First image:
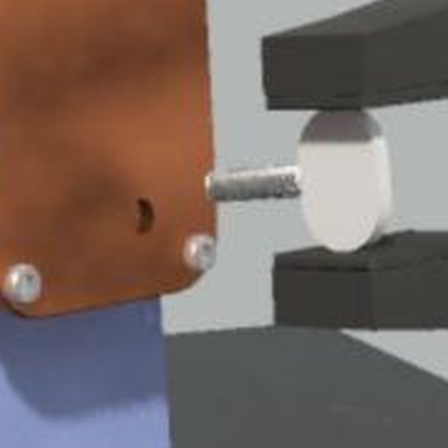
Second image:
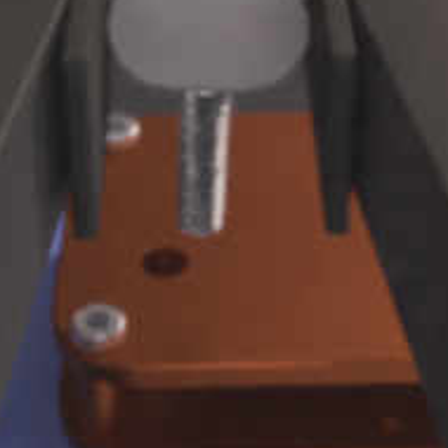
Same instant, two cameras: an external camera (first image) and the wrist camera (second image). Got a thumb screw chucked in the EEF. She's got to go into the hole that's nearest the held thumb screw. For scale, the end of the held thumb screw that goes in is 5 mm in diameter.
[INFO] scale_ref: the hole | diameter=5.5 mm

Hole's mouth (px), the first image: [141, 216]
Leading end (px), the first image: [216, 186]
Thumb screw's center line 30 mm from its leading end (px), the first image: [374, 176]
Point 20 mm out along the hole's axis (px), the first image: [242, 219]
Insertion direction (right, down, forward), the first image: [-0.70, -0.11, 0.71]
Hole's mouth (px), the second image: [164, 262]
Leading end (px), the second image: [199, 223]
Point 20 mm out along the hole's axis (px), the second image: [159, 115]
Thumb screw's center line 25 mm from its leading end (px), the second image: [209, 20]
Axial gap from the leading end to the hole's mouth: 10 mm
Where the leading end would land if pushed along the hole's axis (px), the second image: [200, 295]
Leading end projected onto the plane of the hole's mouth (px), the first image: [167, 185]

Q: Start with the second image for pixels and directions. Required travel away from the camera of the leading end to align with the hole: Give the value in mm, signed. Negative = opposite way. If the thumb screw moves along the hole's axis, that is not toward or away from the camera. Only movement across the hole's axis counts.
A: +6

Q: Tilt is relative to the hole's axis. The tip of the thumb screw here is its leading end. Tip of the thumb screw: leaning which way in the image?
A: Left

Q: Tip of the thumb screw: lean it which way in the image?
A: Right

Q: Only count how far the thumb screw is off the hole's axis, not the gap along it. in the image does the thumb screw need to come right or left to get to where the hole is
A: left

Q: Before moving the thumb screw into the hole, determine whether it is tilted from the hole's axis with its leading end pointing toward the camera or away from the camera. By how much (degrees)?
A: 0°

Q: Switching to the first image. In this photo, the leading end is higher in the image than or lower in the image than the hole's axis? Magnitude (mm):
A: Higher, 5 mm

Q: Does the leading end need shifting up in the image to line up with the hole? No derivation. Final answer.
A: No
